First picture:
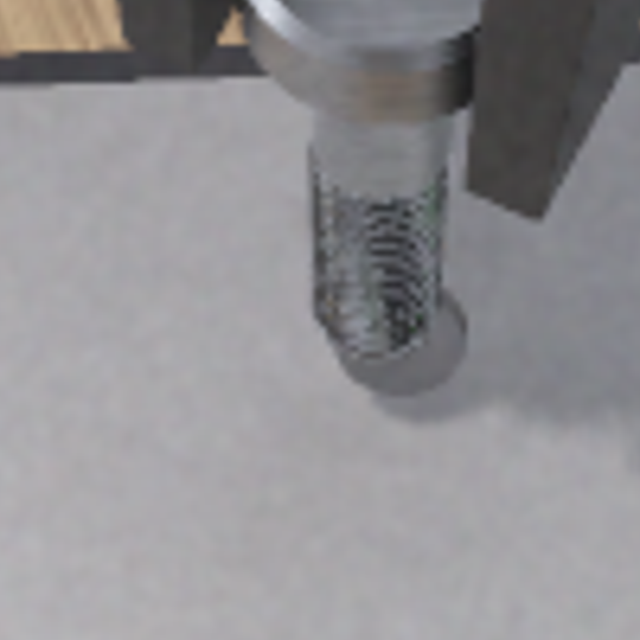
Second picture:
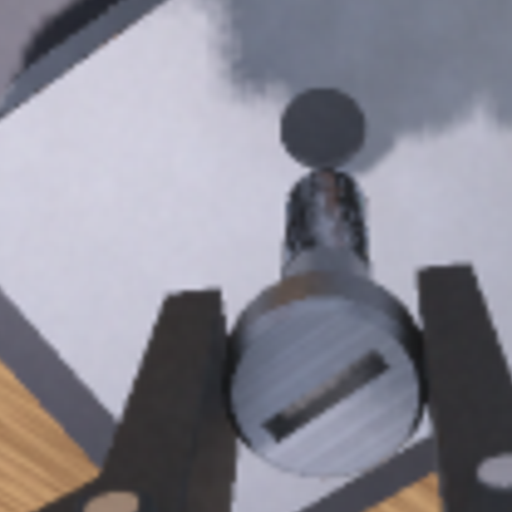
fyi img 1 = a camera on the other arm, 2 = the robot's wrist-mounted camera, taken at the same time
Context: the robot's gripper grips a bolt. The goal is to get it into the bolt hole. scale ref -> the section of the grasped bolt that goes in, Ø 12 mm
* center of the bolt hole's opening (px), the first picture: [400, 334]
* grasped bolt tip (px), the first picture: [374, 306]
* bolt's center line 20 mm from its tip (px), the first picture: [379, 194]
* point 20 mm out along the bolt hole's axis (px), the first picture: [405, 232]
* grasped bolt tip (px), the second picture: [326, 205]
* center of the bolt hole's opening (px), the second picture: [322, 129]
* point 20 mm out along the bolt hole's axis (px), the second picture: [322, 174]
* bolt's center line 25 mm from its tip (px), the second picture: [326, 275]
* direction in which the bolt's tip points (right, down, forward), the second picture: [0.00, -0.43, 0.90]
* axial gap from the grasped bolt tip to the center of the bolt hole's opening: 0.016 m
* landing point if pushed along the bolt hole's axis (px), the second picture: [327, 166]
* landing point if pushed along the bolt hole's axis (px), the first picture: [371, 385]
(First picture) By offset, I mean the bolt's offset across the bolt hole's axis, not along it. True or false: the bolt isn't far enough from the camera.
True
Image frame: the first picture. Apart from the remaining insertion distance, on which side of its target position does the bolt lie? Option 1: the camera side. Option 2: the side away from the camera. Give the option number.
1
